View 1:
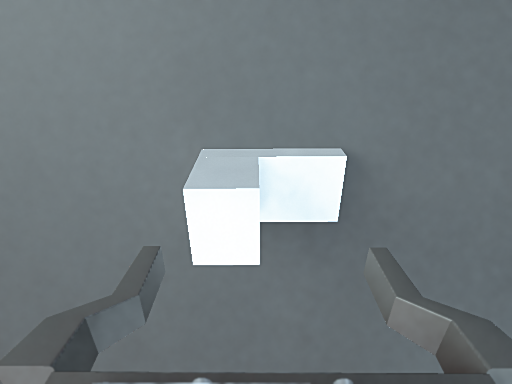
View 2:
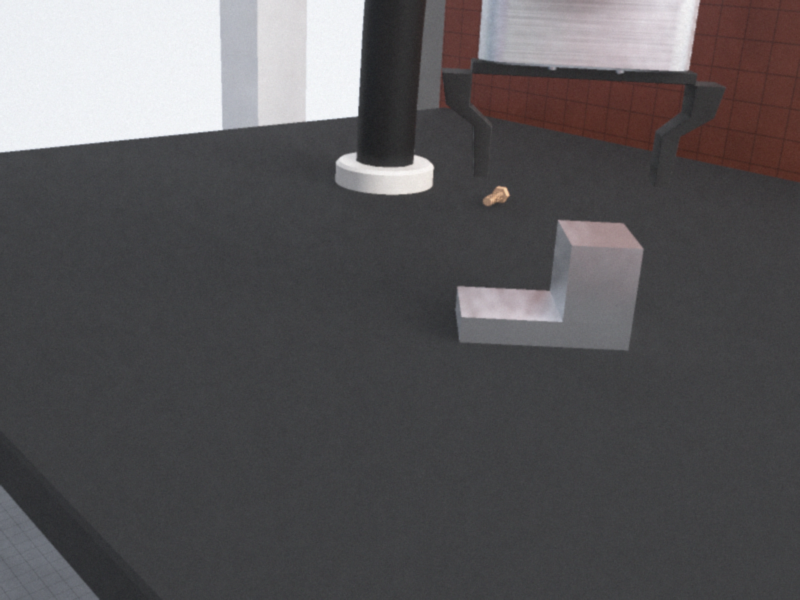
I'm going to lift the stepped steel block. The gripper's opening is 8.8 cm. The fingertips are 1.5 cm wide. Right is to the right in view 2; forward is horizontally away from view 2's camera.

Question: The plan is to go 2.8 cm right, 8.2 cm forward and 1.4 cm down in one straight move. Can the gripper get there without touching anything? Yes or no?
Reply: Yes
